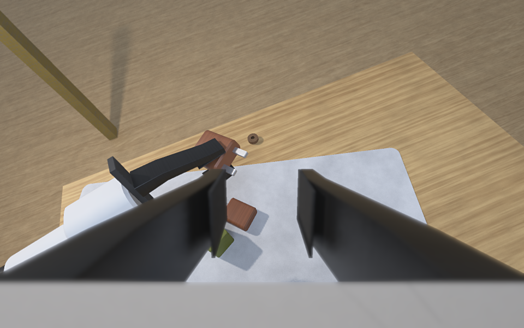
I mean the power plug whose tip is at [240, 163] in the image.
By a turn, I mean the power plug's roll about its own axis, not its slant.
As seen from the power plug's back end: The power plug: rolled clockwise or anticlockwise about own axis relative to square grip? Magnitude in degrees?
clockwise, 15.6 degrees
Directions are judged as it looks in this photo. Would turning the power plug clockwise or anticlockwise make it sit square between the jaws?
clockwise
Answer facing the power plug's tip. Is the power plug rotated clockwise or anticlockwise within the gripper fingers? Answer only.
anticlockwise
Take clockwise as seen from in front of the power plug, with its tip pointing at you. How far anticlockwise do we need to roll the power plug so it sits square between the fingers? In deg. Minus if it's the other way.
-15.6
